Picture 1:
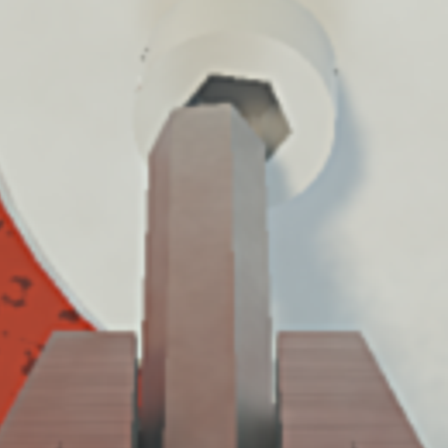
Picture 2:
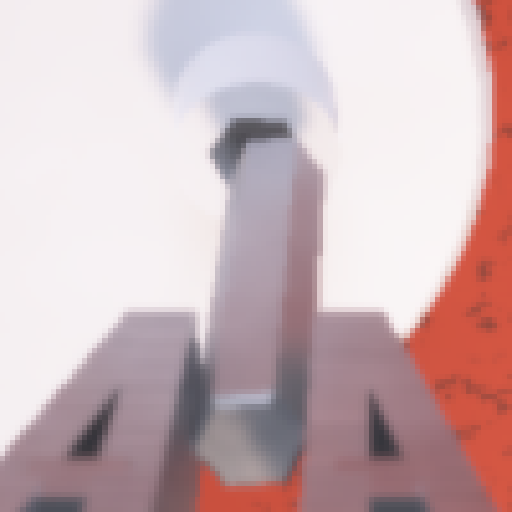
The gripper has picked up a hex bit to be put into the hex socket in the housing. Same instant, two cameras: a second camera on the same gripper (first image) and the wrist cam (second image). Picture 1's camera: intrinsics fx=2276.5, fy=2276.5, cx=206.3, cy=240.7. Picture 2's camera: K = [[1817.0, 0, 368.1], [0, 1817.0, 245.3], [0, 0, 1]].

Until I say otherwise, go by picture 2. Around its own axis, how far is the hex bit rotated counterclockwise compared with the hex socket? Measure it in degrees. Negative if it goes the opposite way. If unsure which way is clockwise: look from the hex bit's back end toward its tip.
+12
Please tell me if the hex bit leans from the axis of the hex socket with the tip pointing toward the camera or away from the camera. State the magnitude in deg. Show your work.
Tip at (277, 174)
30 mm back along its center line: (255, 391)
If it were straight, that would be at (286, 435)
The difference has a component of 41.9 px toward the camera
At about 13.03 px/mm, that's 41.9 / 13.03 = 3.2 mm
Its back end leans asin(3.2 / 30) = 6° that way, so its tip points away from the camera
Final answer: 6° away
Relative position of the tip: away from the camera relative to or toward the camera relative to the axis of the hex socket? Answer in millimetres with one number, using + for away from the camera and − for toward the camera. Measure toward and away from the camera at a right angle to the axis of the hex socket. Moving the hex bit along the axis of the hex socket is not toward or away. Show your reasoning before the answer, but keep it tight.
Picture 2: tip at (277, 174), hex socket at (256, 156)
Picture 1: tip at (206, 145), hex socket at (233, 124)
Let g be the gap along the axis, d the offset away from picture 2's camera, and s the offset to the right in picture 2
s ≈ 1.5 mm
In picture 2 it looks 1.4 mm out along the axis: 0.51 g + 0.86 d - 0.01 s = 1.4
In picture 1 it looks 1.5 mm out along the axis: 0.43 g - 0.9 d + 0.08 s = 1.5
Solving: g = 3.0 mm, d = -0.1 mm
Final answer: -0.1
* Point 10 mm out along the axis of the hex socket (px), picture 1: (225, 196)
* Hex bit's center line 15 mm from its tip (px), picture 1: (206, 286)
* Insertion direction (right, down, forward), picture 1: [0.06, -0.47, 0.88]
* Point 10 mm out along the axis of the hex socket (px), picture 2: (257, 228)
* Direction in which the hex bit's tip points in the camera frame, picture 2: [0.00, -0.46, 0.89]
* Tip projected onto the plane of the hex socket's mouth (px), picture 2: (276, 154)
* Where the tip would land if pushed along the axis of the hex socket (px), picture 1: (209, 124)
